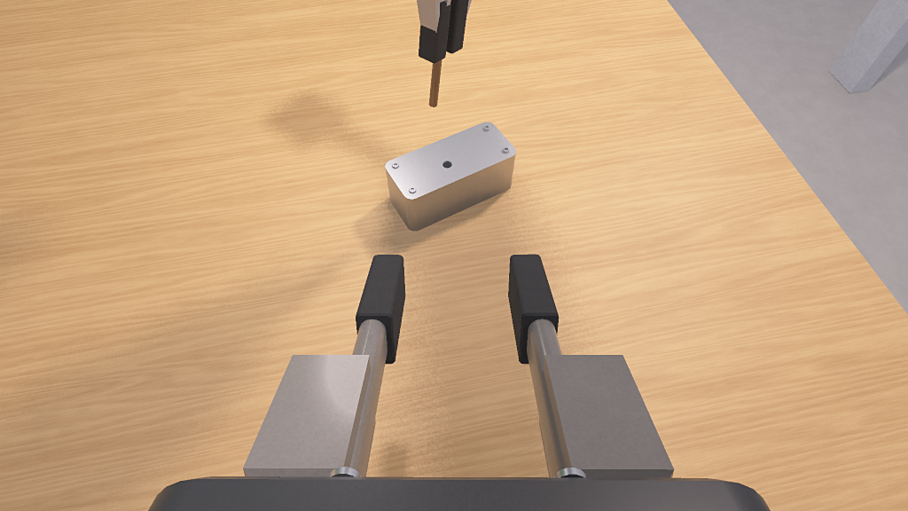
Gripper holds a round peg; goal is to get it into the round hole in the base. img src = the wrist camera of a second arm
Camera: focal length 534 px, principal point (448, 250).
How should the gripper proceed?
Tilt the round peg's tail end 7° left and 10° to the near side, pivoting on its lower end. Shift the round peg 7 mm right and 6 mm to the near side. Then slide it straight in.
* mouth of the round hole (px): (447, 164)
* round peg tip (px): (433, 104)
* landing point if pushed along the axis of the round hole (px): (434, 156)
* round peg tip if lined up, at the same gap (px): (446, 113)
